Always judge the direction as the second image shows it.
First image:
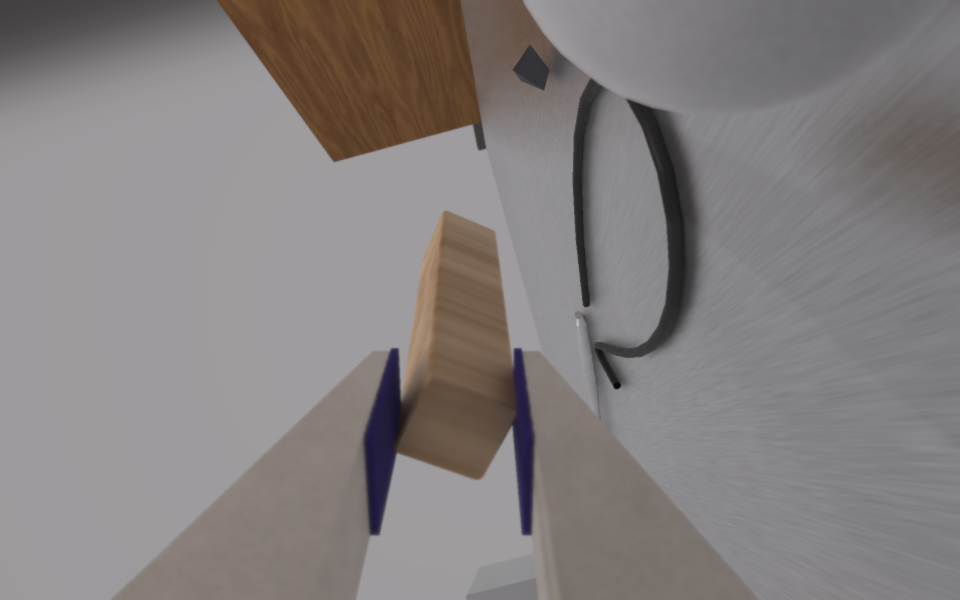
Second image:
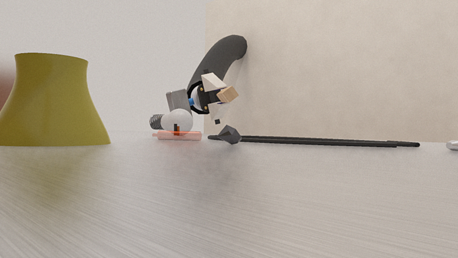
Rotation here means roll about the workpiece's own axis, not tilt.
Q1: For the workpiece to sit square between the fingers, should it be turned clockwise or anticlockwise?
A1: clockwise
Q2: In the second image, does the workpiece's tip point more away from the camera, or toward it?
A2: toward
